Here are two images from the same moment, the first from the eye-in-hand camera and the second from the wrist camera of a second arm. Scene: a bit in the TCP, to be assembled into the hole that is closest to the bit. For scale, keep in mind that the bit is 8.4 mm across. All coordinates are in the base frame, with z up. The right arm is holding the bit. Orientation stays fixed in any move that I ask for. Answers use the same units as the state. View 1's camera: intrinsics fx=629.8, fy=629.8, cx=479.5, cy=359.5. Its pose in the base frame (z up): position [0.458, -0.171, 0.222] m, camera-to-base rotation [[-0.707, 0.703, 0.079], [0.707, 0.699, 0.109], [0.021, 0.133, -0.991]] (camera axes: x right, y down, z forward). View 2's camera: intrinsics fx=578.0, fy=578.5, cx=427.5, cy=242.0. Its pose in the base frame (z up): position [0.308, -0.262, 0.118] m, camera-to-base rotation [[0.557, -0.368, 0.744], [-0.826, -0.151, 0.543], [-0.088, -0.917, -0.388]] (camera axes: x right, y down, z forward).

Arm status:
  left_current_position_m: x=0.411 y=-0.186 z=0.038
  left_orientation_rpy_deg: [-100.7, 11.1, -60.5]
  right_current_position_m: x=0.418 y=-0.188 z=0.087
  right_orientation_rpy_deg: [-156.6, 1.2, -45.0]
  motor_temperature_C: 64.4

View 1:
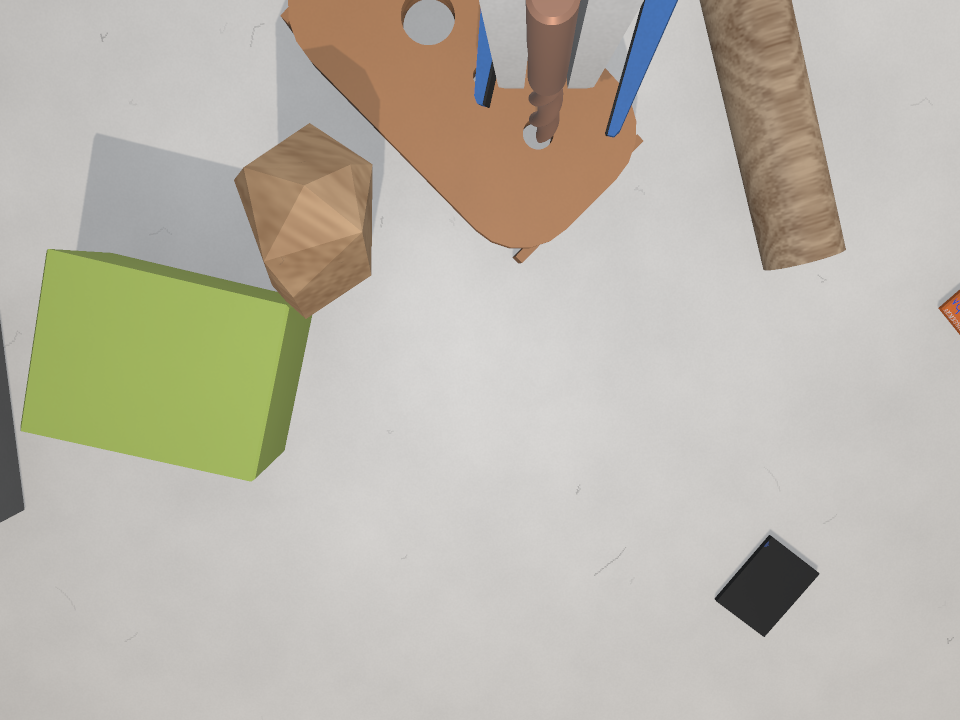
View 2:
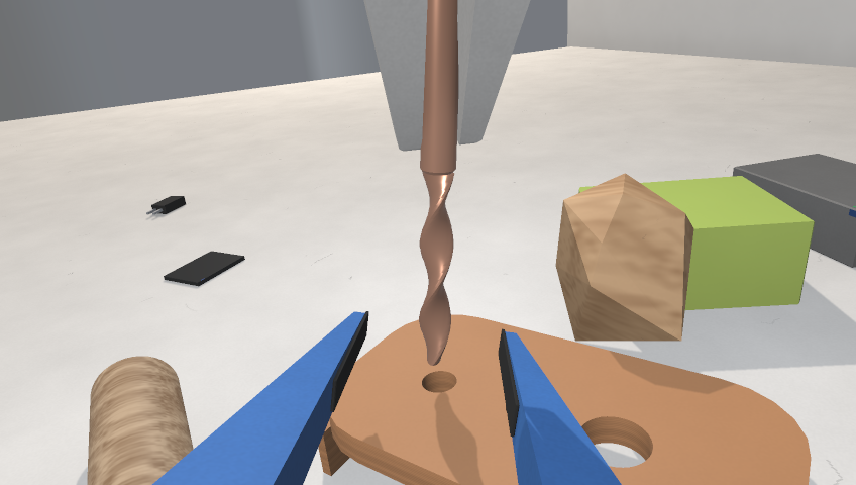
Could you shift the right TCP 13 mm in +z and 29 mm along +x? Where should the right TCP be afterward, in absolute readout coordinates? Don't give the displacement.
x=0.447 y=-0.188 z=0.100
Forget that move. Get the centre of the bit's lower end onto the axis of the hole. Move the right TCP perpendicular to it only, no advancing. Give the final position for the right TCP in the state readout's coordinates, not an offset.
x=0.418 y=-0.189 z=0.087
